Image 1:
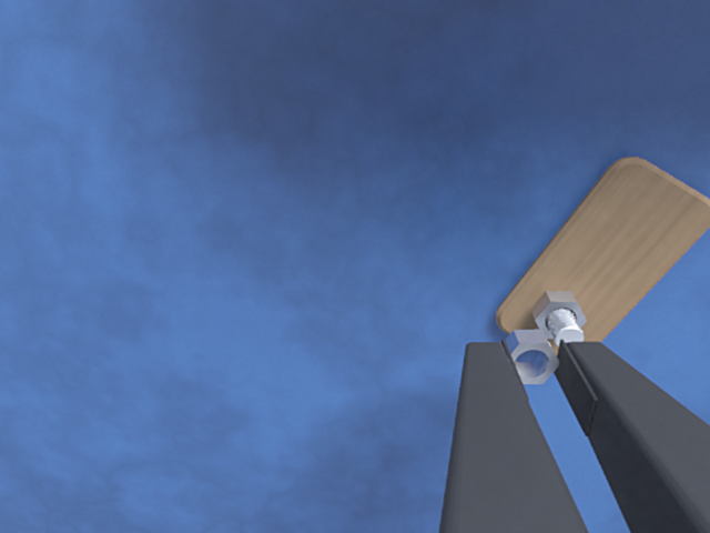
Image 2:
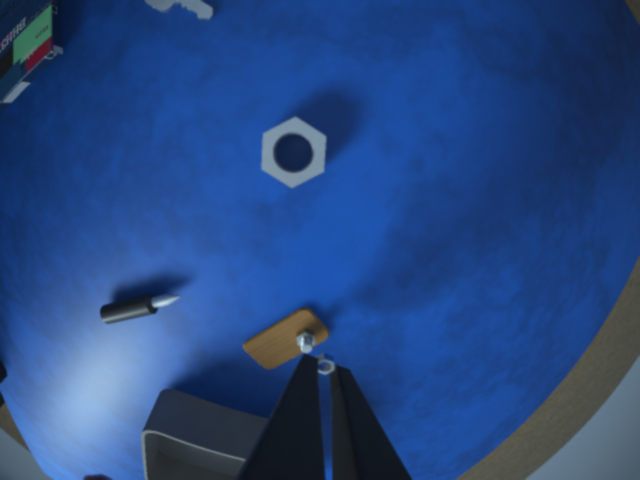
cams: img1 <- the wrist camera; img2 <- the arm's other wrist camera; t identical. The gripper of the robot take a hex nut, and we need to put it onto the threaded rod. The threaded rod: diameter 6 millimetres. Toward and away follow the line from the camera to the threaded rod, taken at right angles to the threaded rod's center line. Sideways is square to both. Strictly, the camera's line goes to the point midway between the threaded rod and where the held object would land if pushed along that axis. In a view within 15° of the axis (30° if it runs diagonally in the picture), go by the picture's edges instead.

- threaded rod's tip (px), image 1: (569, 339)
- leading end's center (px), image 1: (524, 348)
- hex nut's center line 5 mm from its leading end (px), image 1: (531, 363)
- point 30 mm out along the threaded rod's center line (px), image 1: (621, 446)
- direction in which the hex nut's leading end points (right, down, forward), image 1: [0.02, -0.44, 0.90]
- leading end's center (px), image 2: (324, 360)
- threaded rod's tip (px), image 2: (306, 348)
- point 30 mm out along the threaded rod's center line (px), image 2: (309, 391)
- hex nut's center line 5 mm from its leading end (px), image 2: (324, 366)
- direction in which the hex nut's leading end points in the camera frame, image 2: [-0.01, -0.30, 0.95]
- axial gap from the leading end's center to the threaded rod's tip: 4.5 mm
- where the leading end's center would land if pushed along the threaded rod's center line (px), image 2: (323, 354)
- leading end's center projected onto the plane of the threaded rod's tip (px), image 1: (520, 336)
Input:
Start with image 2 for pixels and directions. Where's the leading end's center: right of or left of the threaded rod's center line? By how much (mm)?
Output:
right, 8.6 mm
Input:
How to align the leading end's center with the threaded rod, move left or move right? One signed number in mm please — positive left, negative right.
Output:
8.6
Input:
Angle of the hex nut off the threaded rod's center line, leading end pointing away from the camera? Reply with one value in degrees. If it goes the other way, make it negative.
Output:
1
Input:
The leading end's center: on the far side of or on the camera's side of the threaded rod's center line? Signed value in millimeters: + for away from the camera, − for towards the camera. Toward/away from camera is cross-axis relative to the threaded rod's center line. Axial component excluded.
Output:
5.3
